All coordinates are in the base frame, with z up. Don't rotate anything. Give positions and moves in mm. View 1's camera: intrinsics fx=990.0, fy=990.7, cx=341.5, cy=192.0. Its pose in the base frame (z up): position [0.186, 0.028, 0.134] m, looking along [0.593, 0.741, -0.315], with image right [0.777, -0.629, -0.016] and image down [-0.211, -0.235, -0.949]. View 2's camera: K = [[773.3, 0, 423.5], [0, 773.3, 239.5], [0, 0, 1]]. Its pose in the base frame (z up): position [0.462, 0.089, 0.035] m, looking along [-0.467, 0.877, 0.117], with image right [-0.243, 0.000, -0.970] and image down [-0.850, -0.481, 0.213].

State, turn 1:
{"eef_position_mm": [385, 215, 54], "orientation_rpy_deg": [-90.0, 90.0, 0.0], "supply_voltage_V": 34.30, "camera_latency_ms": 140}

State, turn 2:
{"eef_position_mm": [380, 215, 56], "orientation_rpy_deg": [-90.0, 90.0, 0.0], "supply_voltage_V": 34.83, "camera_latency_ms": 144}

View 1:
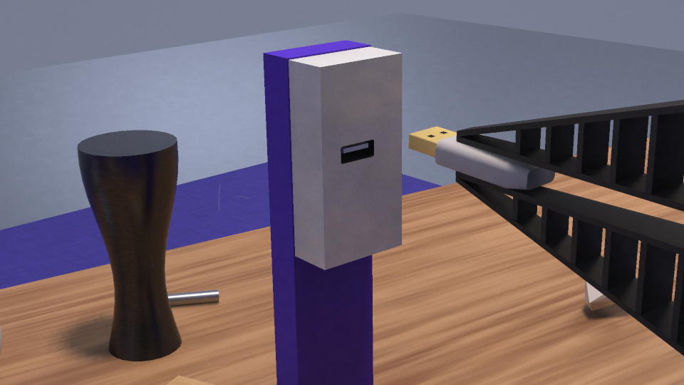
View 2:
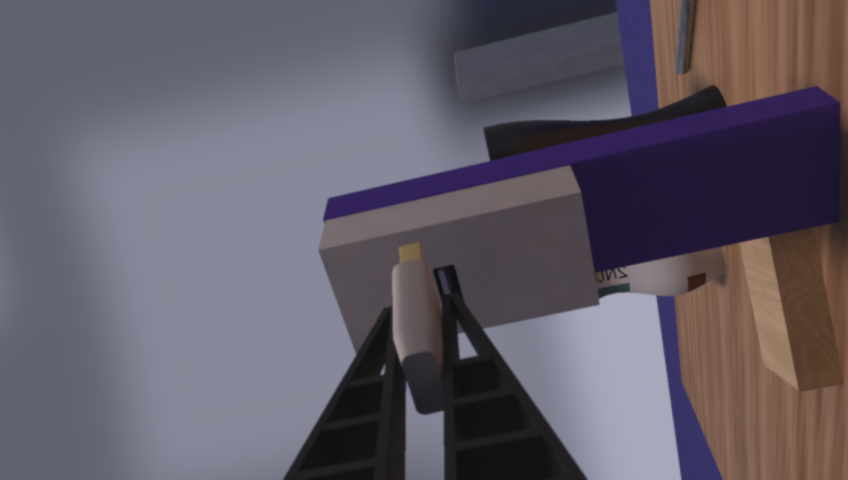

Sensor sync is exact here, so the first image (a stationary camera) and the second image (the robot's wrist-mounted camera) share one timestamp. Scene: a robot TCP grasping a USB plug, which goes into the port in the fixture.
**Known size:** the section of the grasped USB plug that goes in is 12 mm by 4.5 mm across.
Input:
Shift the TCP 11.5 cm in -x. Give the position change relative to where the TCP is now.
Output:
[-115, 0, 0]
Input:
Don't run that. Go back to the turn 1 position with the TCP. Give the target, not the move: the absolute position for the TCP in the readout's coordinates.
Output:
[385, 215, 54]
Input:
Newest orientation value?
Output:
[-90.0, 90.0, 0.0]
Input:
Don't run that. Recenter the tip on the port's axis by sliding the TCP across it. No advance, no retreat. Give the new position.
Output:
[366, 215, 52]
